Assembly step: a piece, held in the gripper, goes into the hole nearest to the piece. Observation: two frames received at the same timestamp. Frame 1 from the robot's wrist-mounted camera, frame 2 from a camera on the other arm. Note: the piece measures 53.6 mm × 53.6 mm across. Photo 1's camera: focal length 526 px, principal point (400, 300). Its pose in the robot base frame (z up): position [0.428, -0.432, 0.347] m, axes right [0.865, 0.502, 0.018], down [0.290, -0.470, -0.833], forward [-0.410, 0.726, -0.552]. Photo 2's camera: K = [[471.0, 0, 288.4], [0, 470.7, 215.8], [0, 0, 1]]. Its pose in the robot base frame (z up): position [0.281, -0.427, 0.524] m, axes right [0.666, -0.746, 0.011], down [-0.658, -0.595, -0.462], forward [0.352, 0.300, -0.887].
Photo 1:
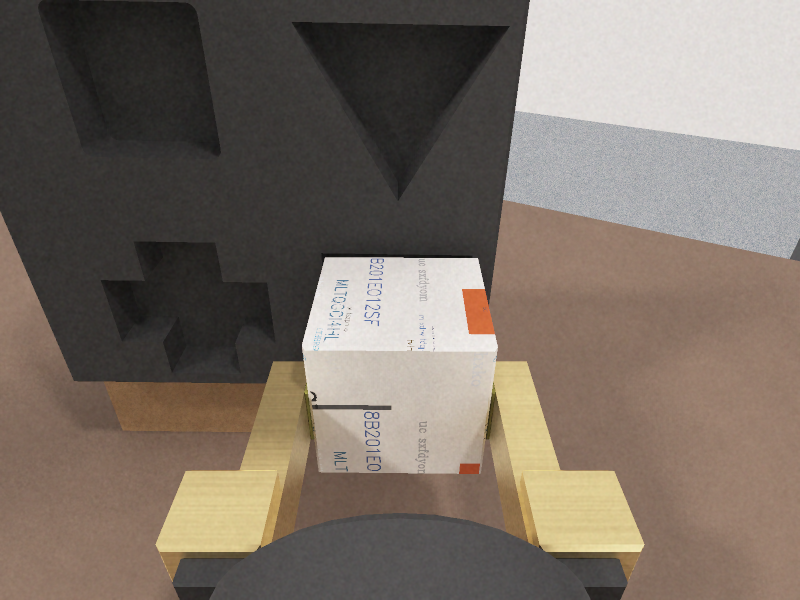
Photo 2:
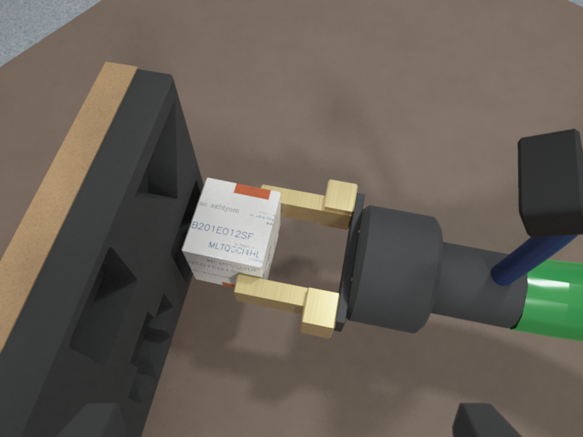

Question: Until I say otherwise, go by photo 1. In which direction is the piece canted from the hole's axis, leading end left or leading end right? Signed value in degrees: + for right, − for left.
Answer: 1
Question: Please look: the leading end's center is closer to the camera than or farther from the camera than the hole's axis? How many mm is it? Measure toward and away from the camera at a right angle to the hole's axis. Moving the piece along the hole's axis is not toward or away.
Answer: closer, 3.8 mm
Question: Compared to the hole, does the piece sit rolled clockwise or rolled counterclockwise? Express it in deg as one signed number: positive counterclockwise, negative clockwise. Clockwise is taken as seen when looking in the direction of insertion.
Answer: 1
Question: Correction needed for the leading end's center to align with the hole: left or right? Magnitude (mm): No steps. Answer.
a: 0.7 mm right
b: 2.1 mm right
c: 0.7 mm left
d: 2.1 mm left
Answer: d
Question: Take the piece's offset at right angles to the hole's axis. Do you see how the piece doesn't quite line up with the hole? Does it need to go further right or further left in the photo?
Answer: It needs to go further left.
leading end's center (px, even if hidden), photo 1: (401, 318)
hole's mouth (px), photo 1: (395, 316)
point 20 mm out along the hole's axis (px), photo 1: (395, 347)
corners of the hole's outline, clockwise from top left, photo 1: (321, 253), (472, 255), (460, 370), (329, 368)
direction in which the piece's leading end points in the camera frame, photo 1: [0.01, -0.56, 0.83]
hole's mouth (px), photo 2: (191, 233)
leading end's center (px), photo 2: (200, 230)
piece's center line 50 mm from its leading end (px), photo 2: (270, 244)
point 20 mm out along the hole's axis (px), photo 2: (219, 238)
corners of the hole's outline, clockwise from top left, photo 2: (196, 178), (207, 217), (186, 283), (170, 253)
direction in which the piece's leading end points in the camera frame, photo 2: [-0.98, -0.20, 0.08]
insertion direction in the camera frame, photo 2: [-0.98, -0.18, 0.08]
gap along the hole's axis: 6.6 mm
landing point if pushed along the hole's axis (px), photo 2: (191, 228)
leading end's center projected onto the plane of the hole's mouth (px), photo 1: (401, 308)
